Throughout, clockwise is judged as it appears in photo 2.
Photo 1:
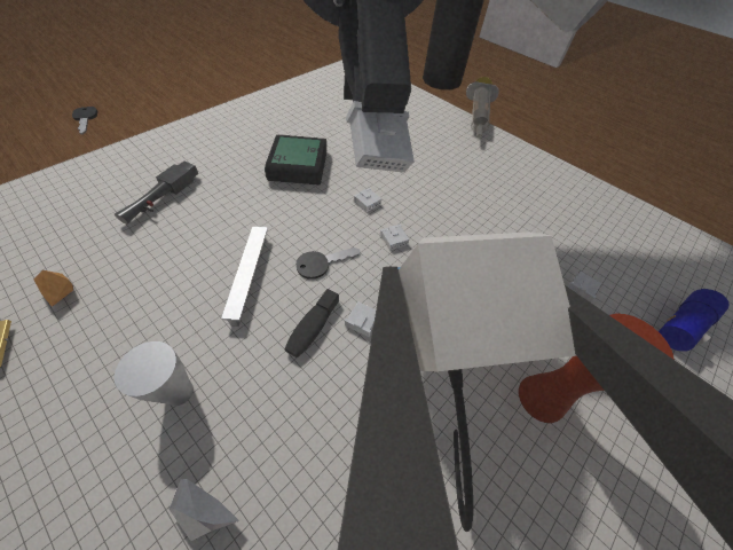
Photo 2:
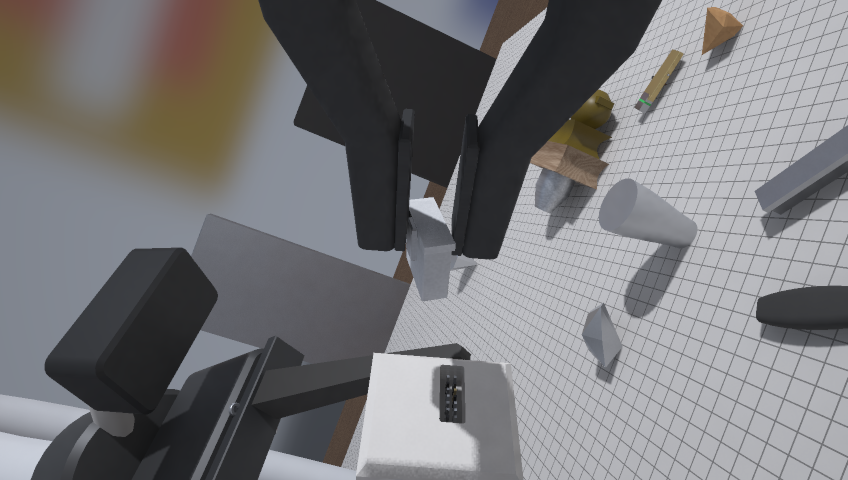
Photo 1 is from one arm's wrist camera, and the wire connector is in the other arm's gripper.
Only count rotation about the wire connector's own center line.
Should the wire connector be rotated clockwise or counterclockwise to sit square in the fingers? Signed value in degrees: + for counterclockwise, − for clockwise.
-17
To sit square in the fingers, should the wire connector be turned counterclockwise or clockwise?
clockwise
